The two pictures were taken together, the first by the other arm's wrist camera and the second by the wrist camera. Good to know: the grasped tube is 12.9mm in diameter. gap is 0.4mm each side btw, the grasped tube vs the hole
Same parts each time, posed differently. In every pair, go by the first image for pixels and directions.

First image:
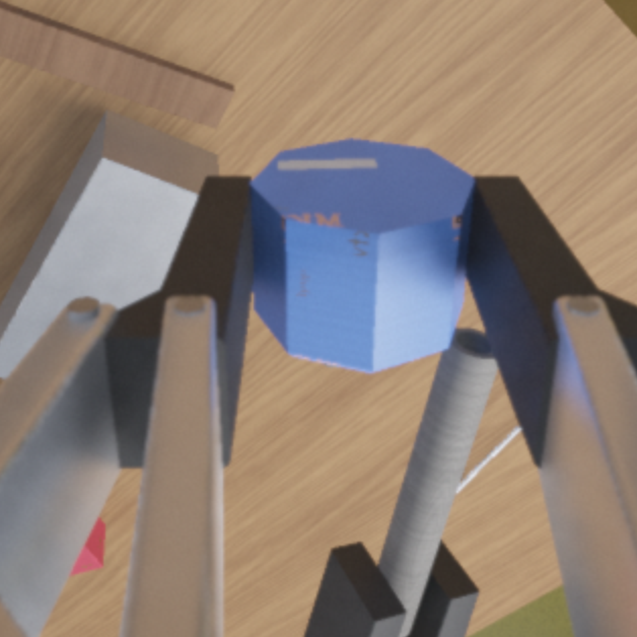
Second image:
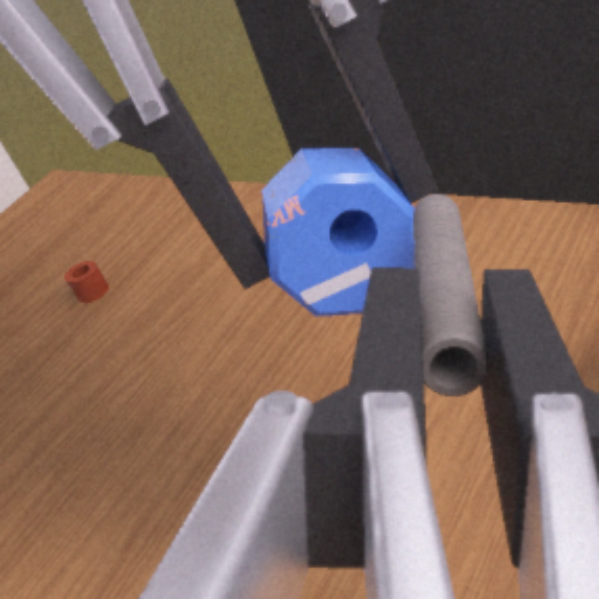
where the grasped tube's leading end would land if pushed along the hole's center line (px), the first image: (478, 313)
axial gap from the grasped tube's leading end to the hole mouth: 7.9 mm

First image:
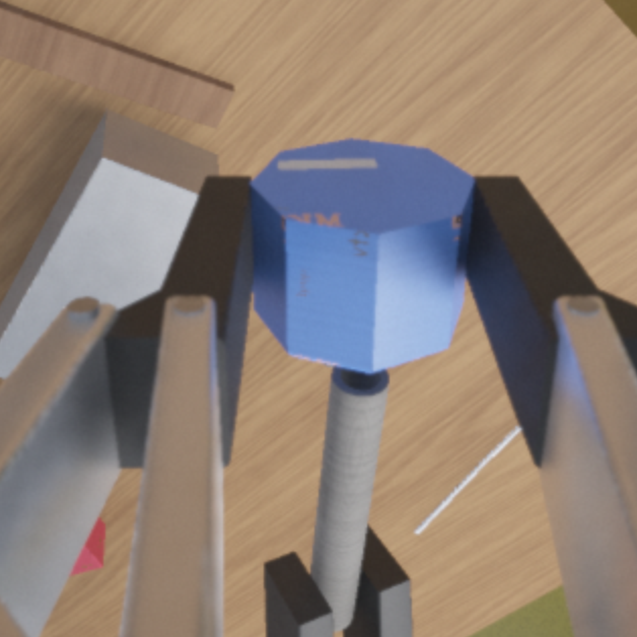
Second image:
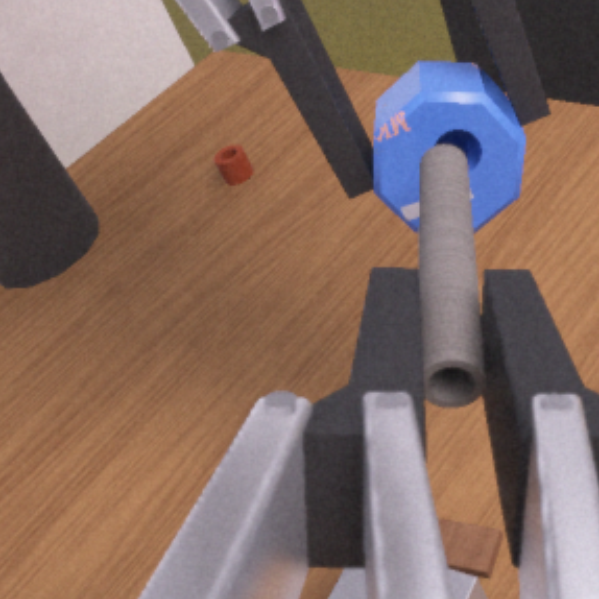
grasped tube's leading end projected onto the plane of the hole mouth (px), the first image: (362, 330)
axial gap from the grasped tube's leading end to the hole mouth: 12.2 mm

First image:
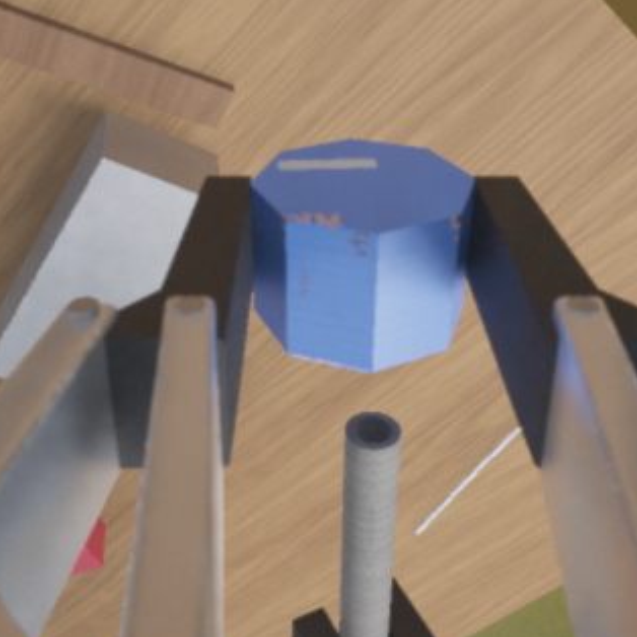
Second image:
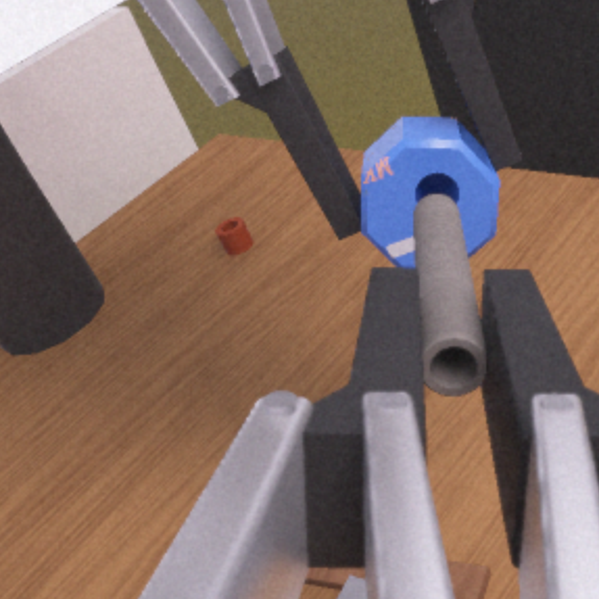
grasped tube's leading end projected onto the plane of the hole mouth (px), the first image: (377, 330)
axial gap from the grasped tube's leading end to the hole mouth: 27.5 mm
